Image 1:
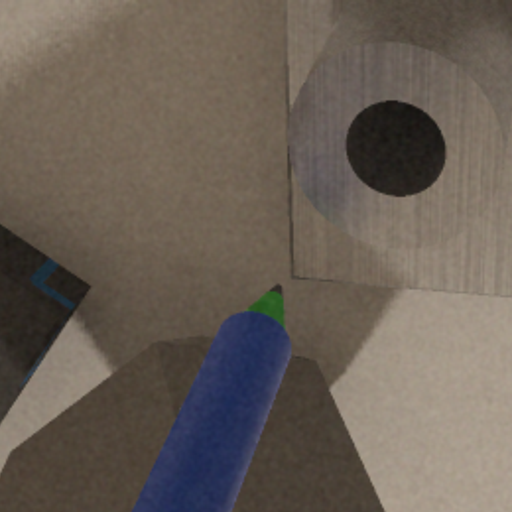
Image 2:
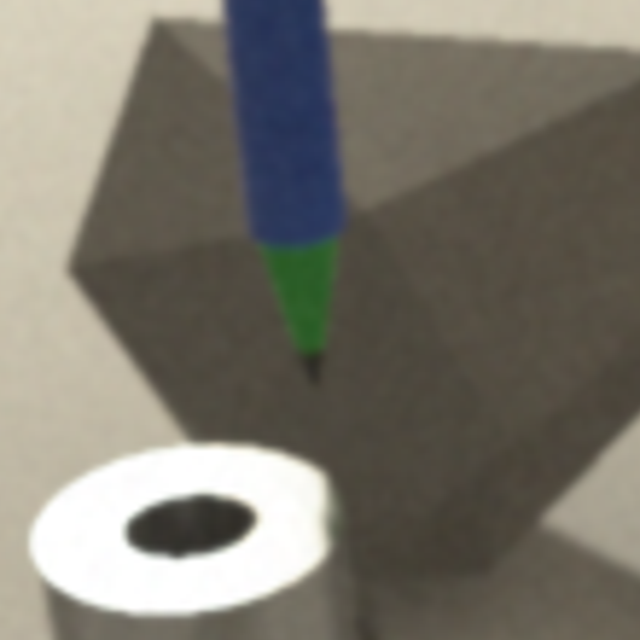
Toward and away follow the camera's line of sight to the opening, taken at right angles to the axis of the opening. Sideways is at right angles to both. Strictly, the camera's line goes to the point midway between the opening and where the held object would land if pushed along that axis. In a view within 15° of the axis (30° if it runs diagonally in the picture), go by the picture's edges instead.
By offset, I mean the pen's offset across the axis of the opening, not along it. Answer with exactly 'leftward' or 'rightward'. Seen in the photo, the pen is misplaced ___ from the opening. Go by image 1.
leftward

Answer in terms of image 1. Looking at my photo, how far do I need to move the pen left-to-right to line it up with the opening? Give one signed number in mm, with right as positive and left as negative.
+6.3 mm

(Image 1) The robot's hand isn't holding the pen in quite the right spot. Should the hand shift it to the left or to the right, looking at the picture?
It should shift it to the right.

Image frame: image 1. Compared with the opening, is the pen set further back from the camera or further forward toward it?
Further back
